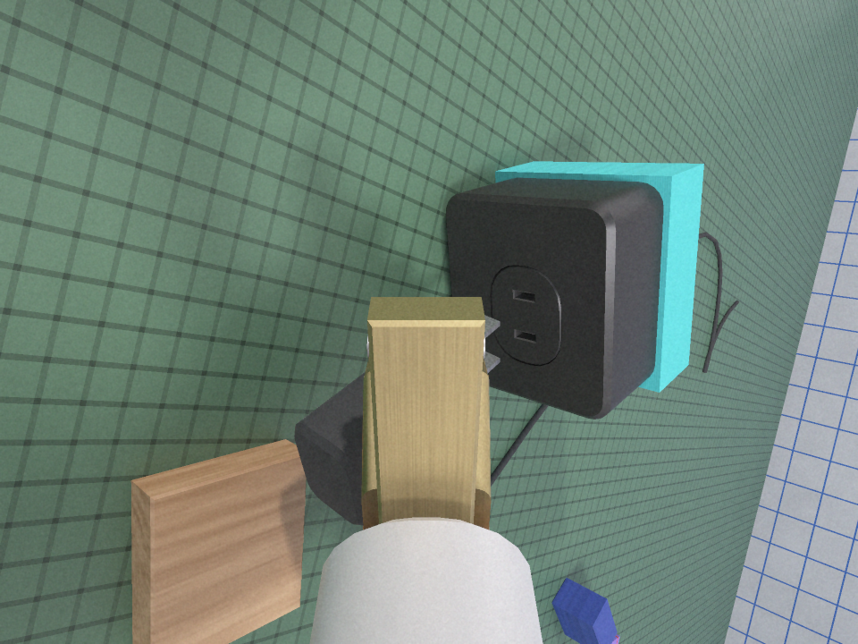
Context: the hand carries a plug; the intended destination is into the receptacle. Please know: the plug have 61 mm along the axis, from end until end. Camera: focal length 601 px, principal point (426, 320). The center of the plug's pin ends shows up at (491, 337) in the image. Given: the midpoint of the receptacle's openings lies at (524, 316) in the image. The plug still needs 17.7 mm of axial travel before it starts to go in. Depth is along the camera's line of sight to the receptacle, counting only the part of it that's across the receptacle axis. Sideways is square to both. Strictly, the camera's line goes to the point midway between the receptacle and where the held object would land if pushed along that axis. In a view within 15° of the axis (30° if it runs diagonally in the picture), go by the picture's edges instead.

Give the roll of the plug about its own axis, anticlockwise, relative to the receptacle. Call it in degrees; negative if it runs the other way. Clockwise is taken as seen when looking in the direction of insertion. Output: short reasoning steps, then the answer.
Across its tip, its midline runs from (482, 333) to (500, 341)
Matched to the receptacle, that would run from (482, 335) to (500, 339)
So it's rolled about 11° clockwise
=> -11

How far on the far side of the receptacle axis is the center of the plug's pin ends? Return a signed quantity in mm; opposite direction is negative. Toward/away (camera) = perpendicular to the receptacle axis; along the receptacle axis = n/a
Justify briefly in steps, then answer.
Tip at (491, 337), receptacle at (524, 316)
Gap along the axis ≈ 17.7 mm
Pushed straight in, it lands at (527, 317)
Its miss has a component of 2.3 px nearer to the camera
Scale that way ≈ 2.62 px/mm
Offset = 2.3 / 2.62 = 0.9 mm
=> -0.9

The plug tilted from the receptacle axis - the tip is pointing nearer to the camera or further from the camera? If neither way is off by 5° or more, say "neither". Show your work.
If it were straight, the plug would be seen about 44° from end-on
It's seen about 51° from end-on
Its rear end leans 51 - 44 = 7° further from the camera, so its tip points nearer to the camera
=> nearer

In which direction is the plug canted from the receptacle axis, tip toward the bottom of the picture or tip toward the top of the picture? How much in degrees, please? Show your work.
Tip at (491, 337)
50 mm back along its center line: (362, 448)
If it were straight, that would be at (354, 413)
The difference has a component of 34.8 px toward the bottom of the picture
At about 4.49 px/mm, that's 34.8 / 4.49 = 7.8 mm
Its rear end leans asin(7.8 / 50) = 9° that way, so its tip points toward the top of the picture
=> up, 9°

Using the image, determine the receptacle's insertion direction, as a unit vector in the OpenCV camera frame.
[0.68, -0.32, 0.66]

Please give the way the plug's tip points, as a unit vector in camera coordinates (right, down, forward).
[0.65, -0.49, 0.58]
